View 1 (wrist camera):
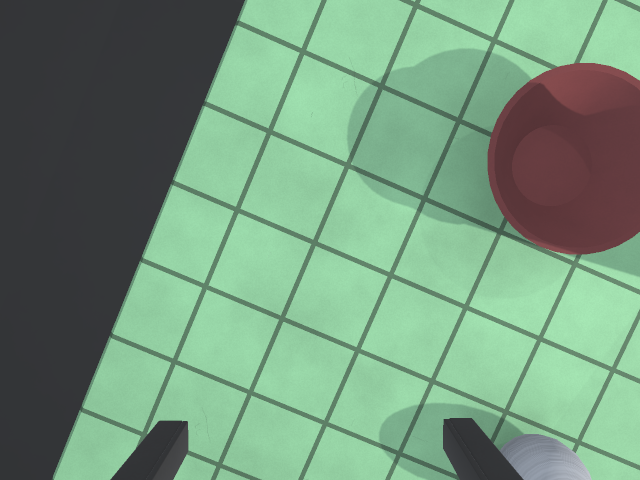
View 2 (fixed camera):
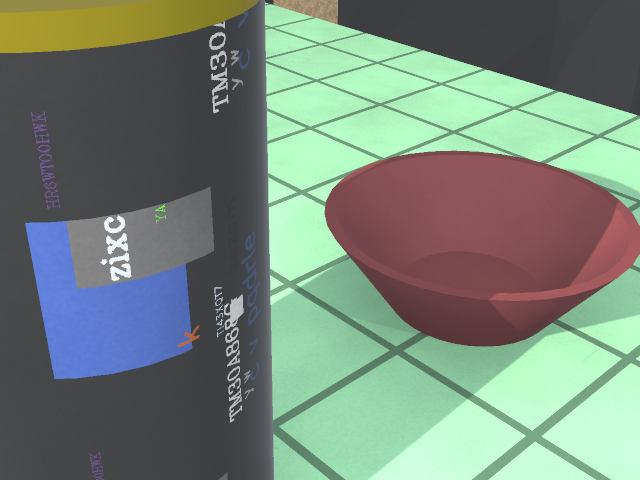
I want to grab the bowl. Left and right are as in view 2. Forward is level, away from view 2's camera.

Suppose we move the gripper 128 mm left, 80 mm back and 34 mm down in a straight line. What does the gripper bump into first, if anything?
Nothing
